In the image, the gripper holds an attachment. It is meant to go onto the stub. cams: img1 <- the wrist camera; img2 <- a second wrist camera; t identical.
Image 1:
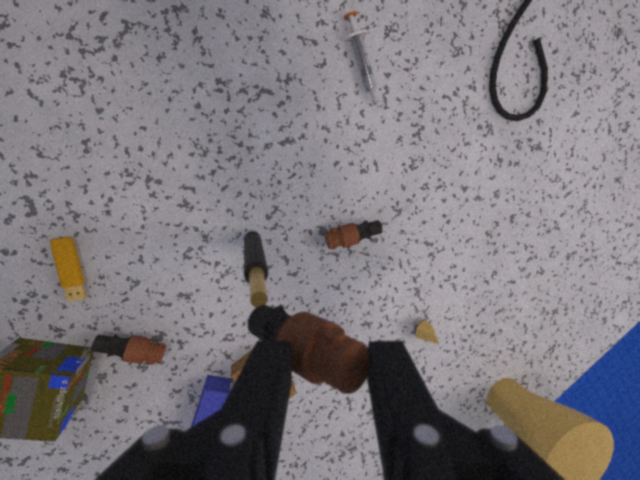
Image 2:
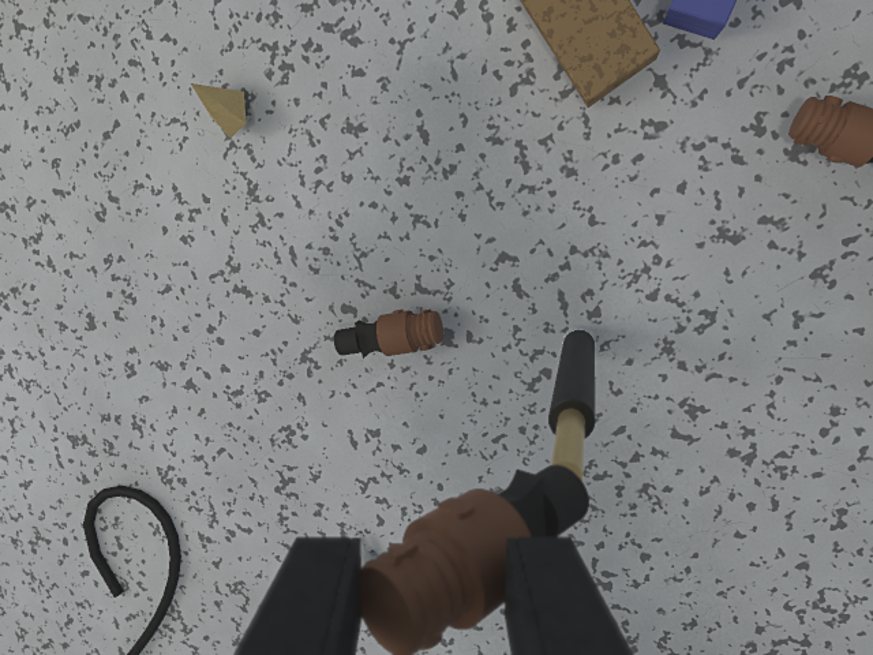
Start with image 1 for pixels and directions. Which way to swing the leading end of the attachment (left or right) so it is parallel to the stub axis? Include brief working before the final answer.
Leading end at [260, 320]
50 mm back along its center line: [353, 367]
If it were straight, that would be at [269, 403]
The difference has a component of 91.0 px right
At about 3.54 px/mm, that's 91.0 / 3.54 = 25.7 mm
Its back end leans asin(25.7 / 50) = 31° that way, so its leading end points left
So: right

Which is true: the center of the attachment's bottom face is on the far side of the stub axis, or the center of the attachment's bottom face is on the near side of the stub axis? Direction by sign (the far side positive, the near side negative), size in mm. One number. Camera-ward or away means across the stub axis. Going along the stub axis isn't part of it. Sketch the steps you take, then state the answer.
Image 1: leading end at [260, 320], stub at [259, 299]
Image 2: leading end at [563, 492], stub at [565, 476]
Let g be the gap along the axis, d the offset away from image 1's camera, and s the offset to the right in image 1
s ≈ -0.2 mm
In image 1 it looks 8.3 mm out along the axis: 0.38 g + 0.93 d = 8.3
In image 2 it looks 3.4 mm out along the axis: 0.43 g - 0.9 d + 0.09 s = 3.4
Solving: g = 14.4 mm, d = 3.1 mm
So: 3.1

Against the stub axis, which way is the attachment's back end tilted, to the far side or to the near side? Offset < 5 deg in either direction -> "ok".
ok
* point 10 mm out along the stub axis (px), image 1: [260, 308]
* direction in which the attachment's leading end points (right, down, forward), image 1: [-0.71, -0.10, 0.70]
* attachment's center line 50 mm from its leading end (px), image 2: [388, 607]
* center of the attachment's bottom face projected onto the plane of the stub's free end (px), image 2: [566, 464]
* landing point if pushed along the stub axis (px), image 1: [259, 306]
